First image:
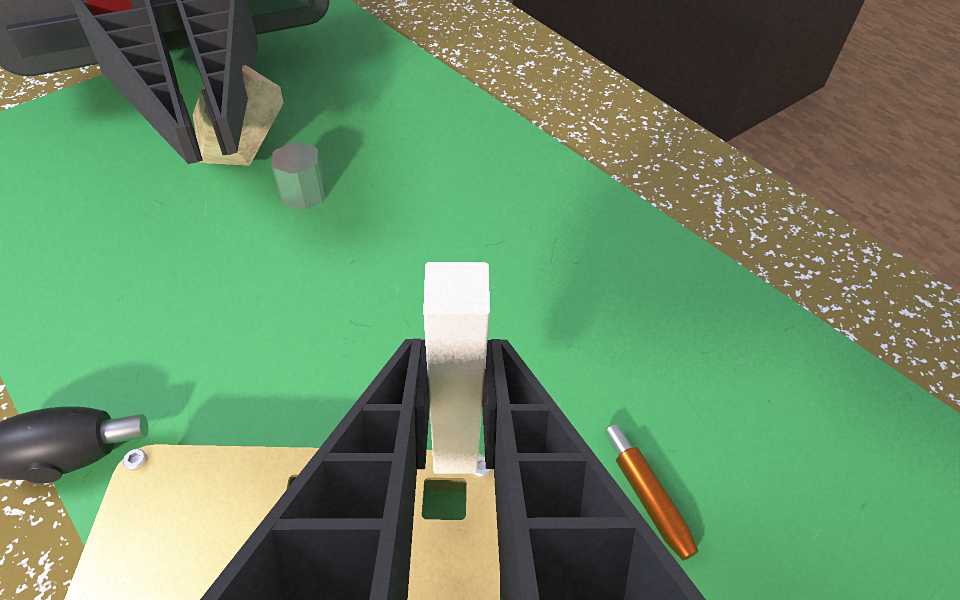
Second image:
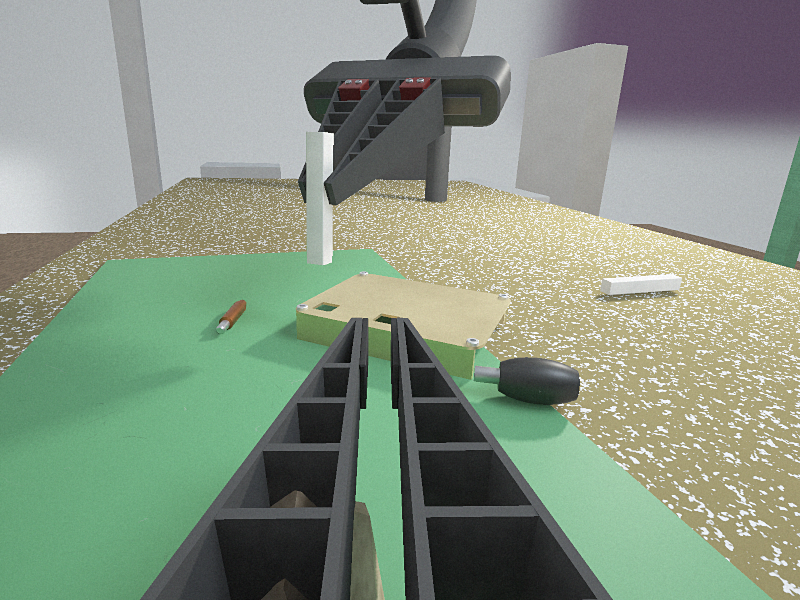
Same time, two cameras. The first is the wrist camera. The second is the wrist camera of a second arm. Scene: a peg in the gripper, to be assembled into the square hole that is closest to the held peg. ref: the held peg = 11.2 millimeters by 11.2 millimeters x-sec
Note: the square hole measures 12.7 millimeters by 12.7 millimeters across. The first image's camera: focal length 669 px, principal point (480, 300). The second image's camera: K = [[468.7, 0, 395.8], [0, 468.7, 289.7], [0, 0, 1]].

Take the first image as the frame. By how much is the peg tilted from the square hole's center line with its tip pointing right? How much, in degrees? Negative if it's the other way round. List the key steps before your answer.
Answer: Tip at (455, 452)
50 mm back along its center line: (456, 354)
If it were straight, that would be at (452, 341)
The difference has a component of 3.1 px right
At about 4.97 px/mm, that's 3.1 / 4.97 = 0.6 mm
Its tail end leans asin(0.6 / 50) = 1° that way, so its tip points left
Final answer: -1
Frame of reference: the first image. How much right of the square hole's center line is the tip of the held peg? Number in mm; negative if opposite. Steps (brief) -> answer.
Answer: Tip at (455, 452), square hole at (444, 498)
Gap along the axis ≈ 27.5 mm
Pushed straight in, it lands at (456, 495)
Its miss has a component of 12.4 px right
Scale that way ≈ 3.43 px/mm
Offset = 12.4 / 3.43 = 3.6 mm
Final answer: 3.6
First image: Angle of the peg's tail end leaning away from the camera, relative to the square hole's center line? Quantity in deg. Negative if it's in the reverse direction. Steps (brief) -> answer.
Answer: If it were straight, the peg would be seen about 26° from end-on
It's seen about 23° from end-on
Its tail end leans 26 - 23 = 3° toward the camera, so its tip points away from the camera
Final answer: -3
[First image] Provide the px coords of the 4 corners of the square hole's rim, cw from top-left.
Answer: (424, 477), (466, 478), (465, 520), (421, 519)
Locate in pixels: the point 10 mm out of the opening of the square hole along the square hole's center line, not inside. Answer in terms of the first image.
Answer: (443, 484)
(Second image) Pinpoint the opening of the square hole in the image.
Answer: (326, 306)
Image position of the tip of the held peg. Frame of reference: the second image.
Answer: (319, 262)
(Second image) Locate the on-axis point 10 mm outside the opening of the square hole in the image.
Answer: (326, 291)
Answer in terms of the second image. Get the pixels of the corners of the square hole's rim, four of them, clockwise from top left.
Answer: (311, 308), (322, 301), (340, 305), (329, 312)
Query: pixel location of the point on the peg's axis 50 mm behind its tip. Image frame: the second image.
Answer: (319, 175)
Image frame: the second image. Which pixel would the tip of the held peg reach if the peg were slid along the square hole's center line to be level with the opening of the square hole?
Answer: (320, 306)
